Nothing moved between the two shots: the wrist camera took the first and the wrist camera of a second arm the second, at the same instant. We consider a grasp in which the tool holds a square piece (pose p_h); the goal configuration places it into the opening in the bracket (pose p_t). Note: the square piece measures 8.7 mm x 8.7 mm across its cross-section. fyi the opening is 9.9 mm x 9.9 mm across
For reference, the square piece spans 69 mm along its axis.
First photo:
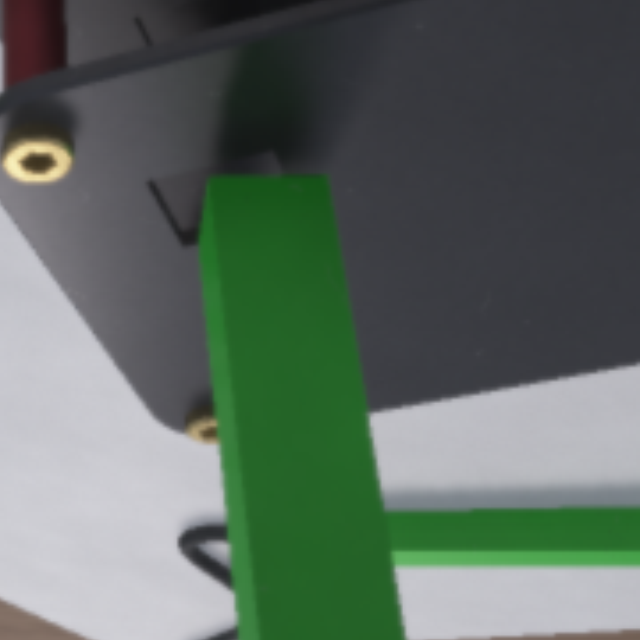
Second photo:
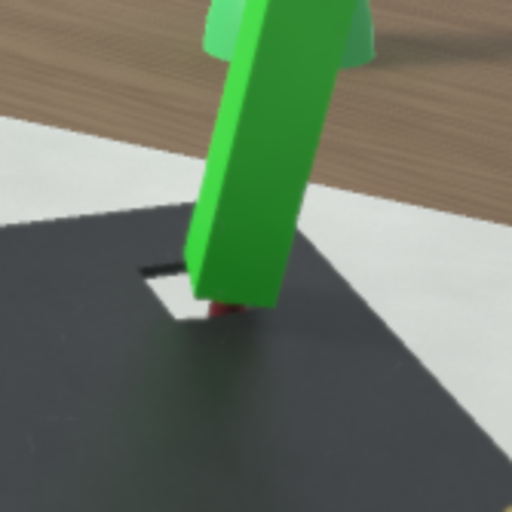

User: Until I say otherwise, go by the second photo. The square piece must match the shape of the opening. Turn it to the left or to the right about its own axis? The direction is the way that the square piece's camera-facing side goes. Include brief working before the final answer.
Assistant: Across its tip, its midline runs from [188, 276] to [268, 286]
Matched to the opening, that would run from [192, 285] to [263, 277]
So it's rolled about 21° to the left
Final answer: right

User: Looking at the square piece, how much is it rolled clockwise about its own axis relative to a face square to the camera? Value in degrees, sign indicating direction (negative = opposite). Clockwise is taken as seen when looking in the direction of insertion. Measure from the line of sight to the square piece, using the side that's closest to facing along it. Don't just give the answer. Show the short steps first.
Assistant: Across its tip, its midline runs from [188, 276] to [268, 286]
Square to the camera, that would run from [188, 271] to [268, 292]
So it's rolled about 15° anticlockwise
Final answer: -15

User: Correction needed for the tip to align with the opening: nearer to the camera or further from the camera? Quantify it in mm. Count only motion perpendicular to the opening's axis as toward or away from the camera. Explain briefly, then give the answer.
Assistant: The second photo: tip at [228, 281], opening at [197, 288]
The first photo: tip at [260, 208], opening at [226, 201]
Let g be the gap along the axis, d the offset away from the second photo's camera, and s the offset to the right in the second photo
s ≈ 3.0 mm
In the second photo it looks 1.3 mm out along the axis: 0.84 g + 0.54 d = 1.3
In the first photo it looks 2.5 mm across the axis (right is positive): -0.92 d + 0.39 s = 2.5
Solving: g = 2.5 mm, d = -1.4 mm
Final answer: further, 1.4 mm

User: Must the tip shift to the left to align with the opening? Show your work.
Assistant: Tip at [228, 281], opening at [197, 288]
Gap along the axis ≈ 2.5 mm
Pushed straight in, it lands at [224, 301]
Its miss has a component of 28.5 px to the right
Scale that way ≈ 9.46 px/mm
Offset = 28.5 / 9.46 = 3.0 mm
Final answer: yes

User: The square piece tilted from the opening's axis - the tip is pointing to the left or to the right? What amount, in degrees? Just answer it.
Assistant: left, 2 degrees

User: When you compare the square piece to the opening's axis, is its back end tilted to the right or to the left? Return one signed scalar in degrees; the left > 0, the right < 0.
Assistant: -2
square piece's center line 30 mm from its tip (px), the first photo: [311, 588]
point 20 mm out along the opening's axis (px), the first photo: [251, 436]
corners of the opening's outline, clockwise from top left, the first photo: [145, 181], [273, 150], [304, 220], [182, 247]
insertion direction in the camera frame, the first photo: [-0.01, -0.82, 0.57]
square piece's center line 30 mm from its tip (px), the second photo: [293, 29]
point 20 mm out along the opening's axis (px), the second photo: [231, 124]
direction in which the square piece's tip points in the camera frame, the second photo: [-0.21, 0.90, 0.38]
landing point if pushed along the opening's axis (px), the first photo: [257, 181]

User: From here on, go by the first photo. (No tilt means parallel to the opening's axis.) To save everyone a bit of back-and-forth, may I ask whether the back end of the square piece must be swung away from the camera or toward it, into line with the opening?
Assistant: Away

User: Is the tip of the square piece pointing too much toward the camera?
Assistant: No

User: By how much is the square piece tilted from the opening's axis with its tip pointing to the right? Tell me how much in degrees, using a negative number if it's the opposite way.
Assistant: 0

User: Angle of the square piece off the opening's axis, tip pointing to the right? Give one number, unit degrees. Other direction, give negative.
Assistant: 0
